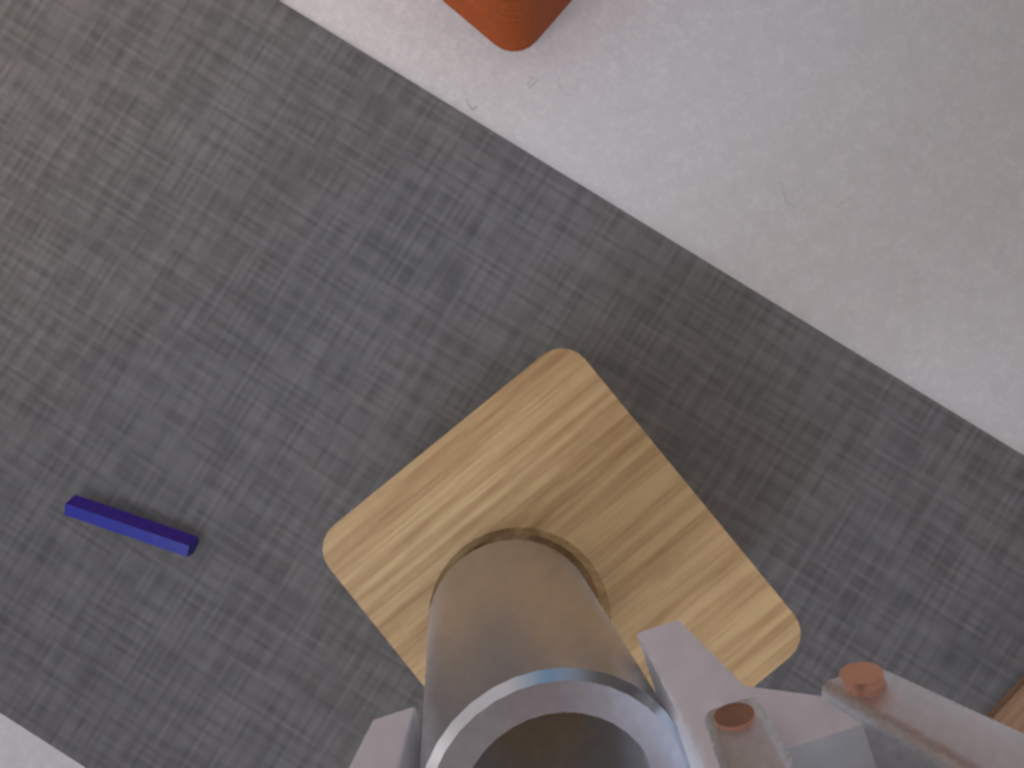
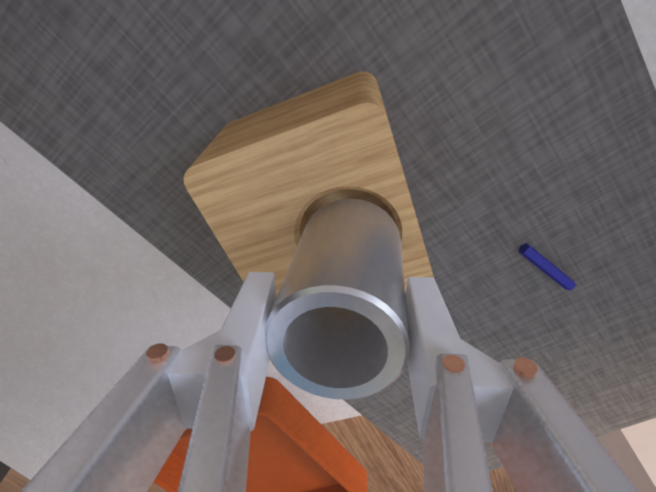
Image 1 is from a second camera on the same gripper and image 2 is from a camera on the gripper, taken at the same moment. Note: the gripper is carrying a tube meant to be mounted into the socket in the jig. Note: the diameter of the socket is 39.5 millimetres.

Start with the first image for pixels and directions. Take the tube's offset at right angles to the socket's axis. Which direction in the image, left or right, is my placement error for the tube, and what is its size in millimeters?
Left, 1.7 mm
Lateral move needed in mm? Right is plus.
1.7 mm
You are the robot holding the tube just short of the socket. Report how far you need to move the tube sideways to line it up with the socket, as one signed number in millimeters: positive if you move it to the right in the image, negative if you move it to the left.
+1.7 mm
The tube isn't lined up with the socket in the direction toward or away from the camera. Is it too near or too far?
Too near
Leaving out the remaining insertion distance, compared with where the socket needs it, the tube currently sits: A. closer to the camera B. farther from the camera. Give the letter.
A
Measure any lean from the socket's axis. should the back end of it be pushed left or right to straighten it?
left
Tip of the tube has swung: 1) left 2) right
1
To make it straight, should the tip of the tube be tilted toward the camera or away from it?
The tip should be tilted 4° away from the camera.
